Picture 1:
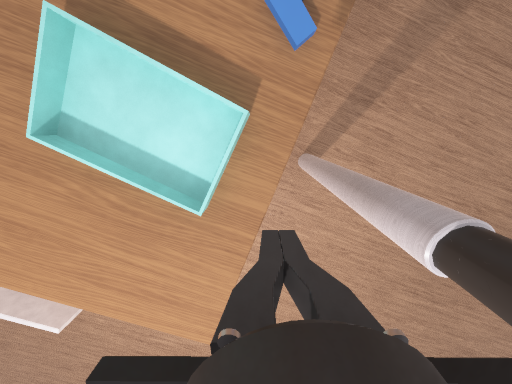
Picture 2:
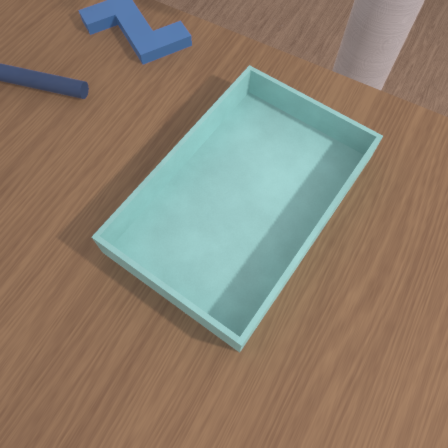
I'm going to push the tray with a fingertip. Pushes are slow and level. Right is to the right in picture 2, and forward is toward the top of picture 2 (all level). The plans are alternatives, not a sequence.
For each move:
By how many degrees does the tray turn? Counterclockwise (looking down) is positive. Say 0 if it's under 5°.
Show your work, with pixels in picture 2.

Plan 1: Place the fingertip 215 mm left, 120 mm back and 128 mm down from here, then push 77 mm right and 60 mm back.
Center of mass: [244, 197]
Path: [92, 184] to [183, 253]
Looking along the push, its line passes 69 mm right of the center of mass.
Pushing on the right turns it counterclockwise.
Answer: 24

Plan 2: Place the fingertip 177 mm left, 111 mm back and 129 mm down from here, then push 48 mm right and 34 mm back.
Center of mass: [244, 197]
Path: [139, 175] to [196, 212]
Looking along the push, its line passes 34 mm right of the center of mass.
Pushing on the right turns it counterclockwise.
Answer: 18

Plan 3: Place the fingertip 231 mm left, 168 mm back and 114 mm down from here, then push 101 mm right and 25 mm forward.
Center of mass: [244, 197]
Path: [57, 230] to [195, 200]
Looking along the push, its line passes 2 mm right of the center of mass.
The fingertip meets that side 49° from head-on, so it slides along it, and the force ends up right of the center of mass.
That turns it counterclockwise.
Answer: 18

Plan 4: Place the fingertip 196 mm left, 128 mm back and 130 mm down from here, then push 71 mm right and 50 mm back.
Center of mass: [244, 197]
Path: [114, 194] to [200, 252]
Looking along the push, its line passes 60 mm right of the center of mass.
Pushing on the right turns it counterclockwise.
Answer: 27

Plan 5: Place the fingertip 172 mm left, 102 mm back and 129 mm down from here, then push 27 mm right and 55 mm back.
Center of mass: [244, 197]
Path: [146, 166] to [175, 227]
Looking along the push, its line passes 61 mm right of the center of mass.
Pushing on the right turns it counterclockwise.
Answer: 21

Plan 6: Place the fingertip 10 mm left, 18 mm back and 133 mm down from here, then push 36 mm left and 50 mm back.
Center of mass: [244, 197]
Path: [328, 92] to [293, 136]
The line of the push goes through the center of mass.
That leaves almost no lever to turn it.
Answer: 0
